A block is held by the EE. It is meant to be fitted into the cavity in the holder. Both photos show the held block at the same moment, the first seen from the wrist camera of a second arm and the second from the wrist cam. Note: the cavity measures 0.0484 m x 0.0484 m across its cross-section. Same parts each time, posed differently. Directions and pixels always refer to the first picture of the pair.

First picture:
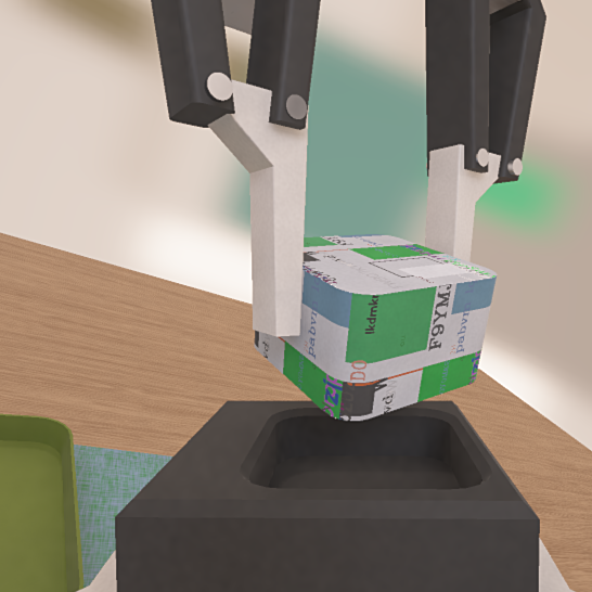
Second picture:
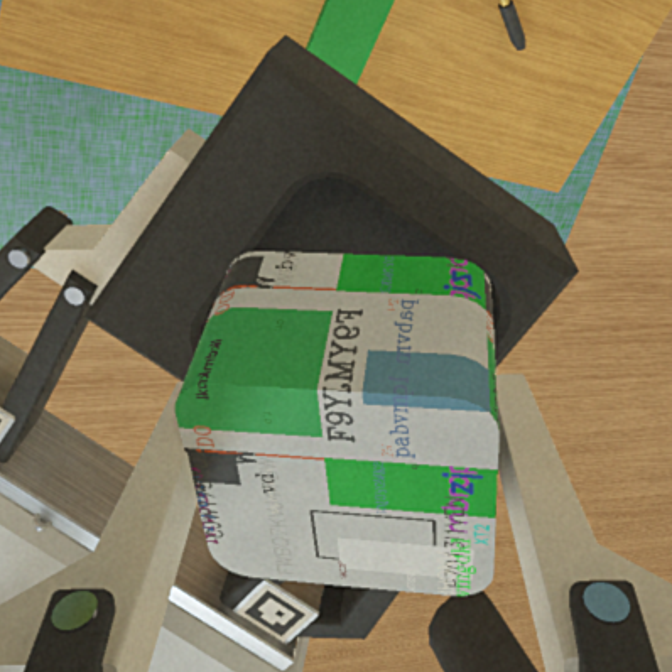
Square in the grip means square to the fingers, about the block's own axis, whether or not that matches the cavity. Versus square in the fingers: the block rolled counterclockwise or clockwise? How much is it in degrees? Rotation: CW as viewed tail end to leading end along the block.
Counterclockwise, 1 deg
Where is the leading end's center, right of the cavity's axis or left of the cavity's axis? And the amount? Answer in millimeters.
0 mm
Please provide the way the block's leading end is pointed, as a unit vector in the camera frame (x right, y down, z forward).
[-0.10, 0.95, 0.31]

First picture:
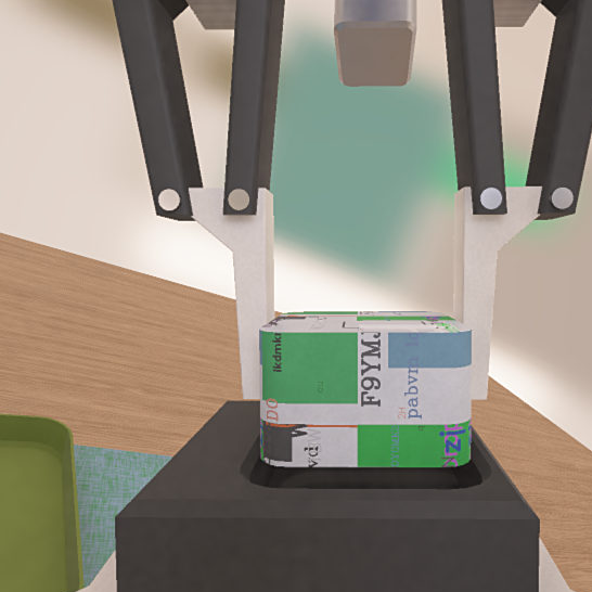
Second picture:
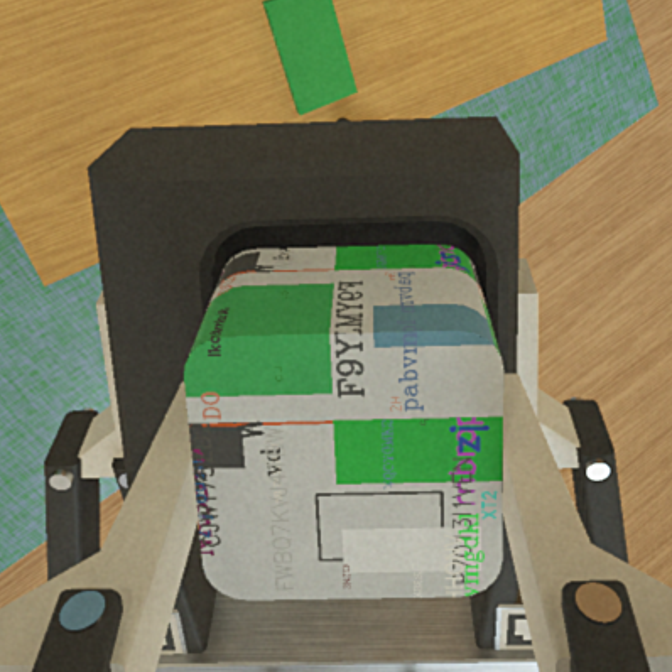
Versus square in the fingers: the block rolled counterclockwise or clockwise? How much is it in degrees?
0 deg
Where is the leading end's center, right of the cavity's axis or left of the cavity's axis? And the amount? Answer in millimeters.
0 mm
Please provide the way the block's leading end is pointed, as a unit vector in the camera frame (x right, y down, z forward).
[0.00, 1.00, 0.05]

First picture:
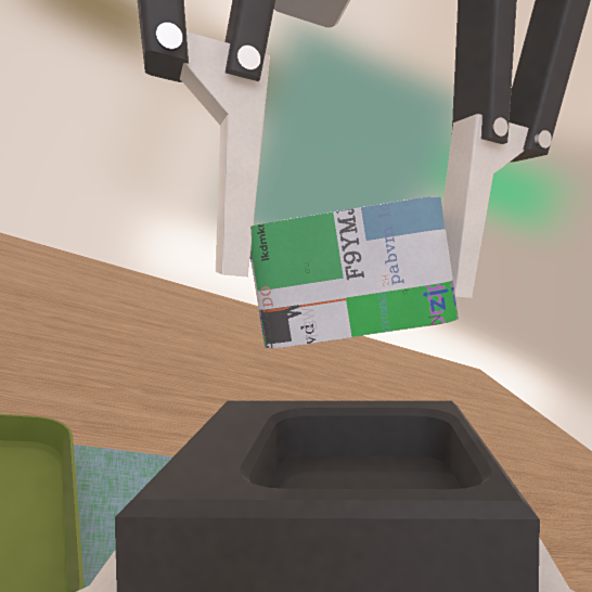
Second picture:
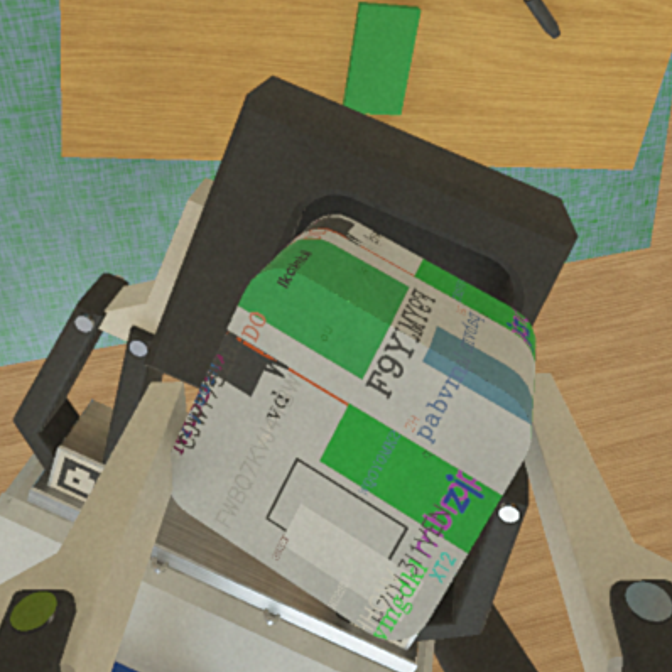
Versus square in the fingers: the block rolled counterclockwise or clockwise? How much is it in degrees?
Clockwise, 27 deg
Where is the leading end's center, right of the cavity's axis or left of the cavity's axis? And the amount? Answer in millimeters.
0 mm
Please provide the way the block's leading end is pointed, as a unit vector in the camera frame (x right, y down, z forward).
[0.15, 0.99, 0.04]

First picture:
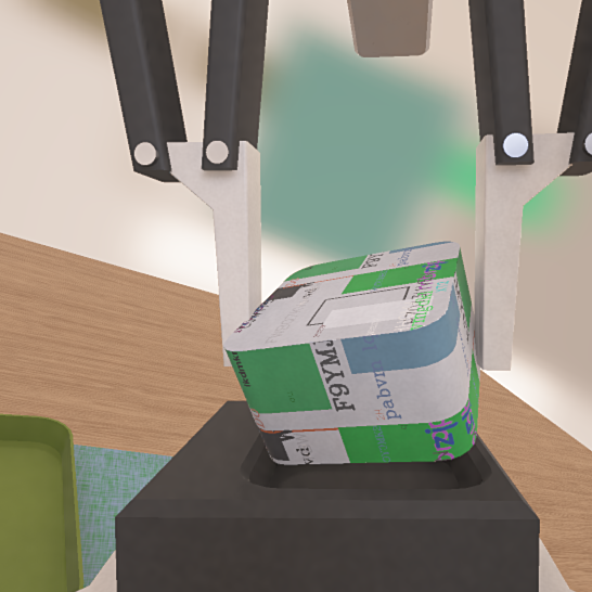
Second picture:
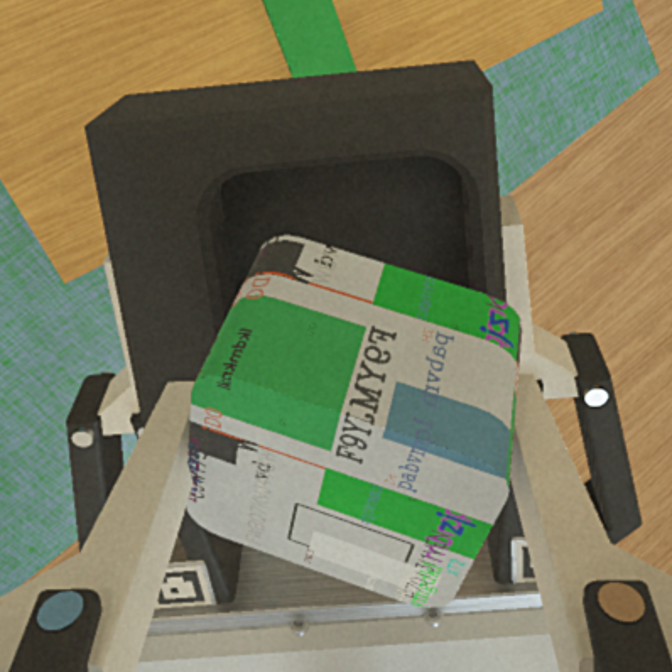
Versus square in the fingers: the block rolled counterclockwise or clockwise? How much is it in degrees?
Clockwise, 11 deg
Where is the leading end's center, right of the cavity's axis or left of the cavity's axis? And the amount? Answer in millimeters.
Right, 4 mm
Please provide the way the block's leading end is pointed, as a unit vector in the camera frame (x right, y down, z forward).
[0.27, 0.90, 0.34]

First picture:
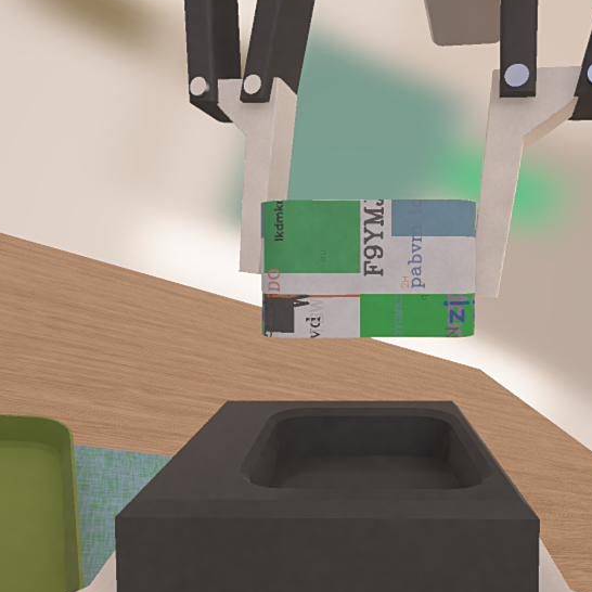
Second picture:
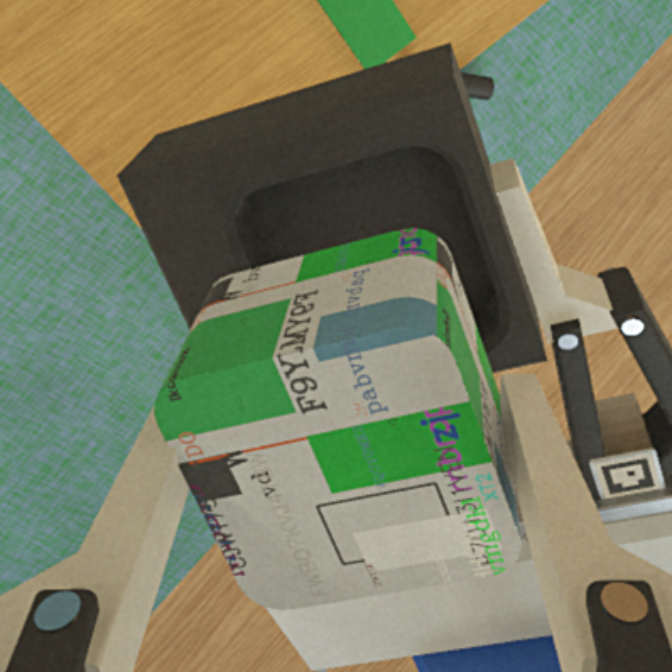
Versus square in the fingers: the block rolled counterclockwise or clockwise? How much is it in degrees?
Counterclockwise, 17 deg
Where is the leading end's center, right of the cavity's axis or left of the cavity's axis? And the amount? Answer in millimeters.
Right, 1 mm
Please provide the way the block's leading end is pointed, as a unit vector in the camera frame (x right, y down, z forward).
[0.00, 1.00, 0.05]
